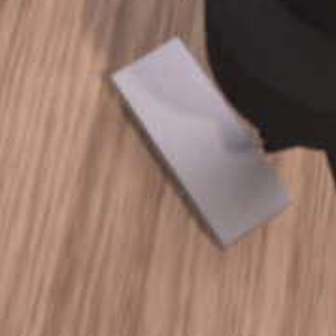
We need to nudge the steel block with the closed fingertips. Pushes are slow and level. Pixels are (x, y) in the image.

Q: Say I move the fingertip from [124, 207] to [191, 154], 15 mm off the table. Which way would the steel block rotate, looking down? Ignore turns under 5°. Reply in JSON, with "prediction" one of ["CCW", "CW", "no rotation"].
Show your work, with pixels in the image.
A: In the image, it goes mostly right.
The center of mass is at [200, 146].
The push's line passes through the center of mass.
Pushing right, through the center of mass, slides it with almost no turn.
Answer: {"prediction": "no rotation"}
